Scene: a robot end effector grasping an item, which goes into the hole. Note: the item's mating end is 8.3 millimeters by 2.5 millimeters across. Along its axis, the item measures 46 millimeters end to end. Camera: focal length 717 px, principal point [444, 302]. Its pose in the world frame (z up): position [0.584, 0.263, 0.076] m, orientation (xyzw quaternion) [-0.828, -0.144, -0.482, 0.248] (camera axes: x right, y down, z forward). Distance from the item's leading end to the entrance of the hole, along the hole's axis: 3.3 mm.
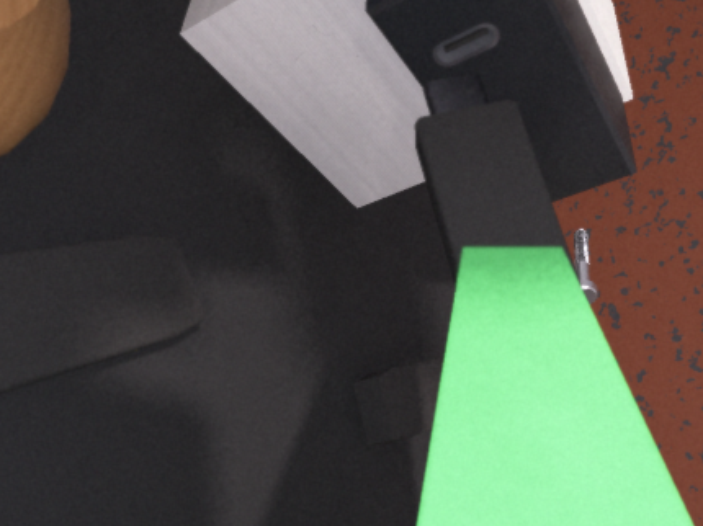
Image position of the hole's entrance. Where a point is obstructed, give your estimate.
[465, 45]
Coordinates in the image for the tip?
[450, 81]
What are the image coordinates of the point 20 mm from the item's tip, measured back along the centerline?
[490, 204]
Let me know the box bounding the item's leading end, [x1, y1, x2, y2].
[422, 71, 479, 91]
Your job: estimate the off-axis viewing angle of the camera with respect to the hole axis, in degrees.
37 degrees
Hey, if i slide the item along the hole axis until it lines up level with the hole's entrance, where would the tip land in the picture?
[450, 65]
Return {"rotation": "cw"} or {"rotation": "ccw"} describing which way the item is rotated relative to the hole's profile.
{"rotation": "cw"}
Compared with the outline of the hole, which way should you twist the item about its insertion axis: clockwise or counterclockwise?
Twist it counterclockwise.
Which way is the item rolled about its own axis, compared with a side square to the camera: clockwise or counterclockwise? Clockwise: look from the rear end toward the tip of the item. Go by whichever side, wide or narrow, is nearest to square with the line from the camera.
clockwise
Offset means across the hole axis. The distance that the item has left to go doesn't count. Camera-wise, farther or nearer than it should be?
Farther
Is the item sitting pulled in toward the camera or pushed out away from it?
Pushed out away from the camera, 3 mm.
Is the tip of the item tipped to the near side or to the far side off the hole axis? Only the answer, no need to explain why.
near side
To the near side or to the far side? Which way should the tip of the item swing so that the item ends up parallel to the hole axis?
far side
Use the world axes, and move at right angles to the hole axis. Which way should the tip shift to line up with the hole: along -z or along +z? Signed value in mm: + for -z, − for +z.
-3
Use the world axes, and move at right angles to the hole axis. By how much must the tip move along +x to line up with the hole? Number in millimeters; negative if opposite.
-2
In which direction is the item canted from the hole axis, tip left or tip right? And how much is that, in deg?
left, 14 degrees
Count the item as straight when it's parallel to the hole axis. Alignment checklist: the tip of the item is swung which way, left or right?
left
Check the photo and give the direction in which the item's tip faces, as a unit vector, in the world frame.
[-0.29, 0.95, -0.12]
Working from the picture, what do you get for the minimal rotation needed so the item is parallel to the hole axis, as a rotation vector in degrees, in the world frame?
[7, 0, -17]
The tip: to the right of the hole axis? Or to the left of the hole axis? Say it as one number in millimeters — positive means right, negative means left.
-2
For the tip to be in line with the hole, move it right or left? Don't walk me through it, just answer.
right
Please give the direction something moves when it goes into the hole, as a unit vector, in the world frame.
[0.00, 1.00, 0.00]
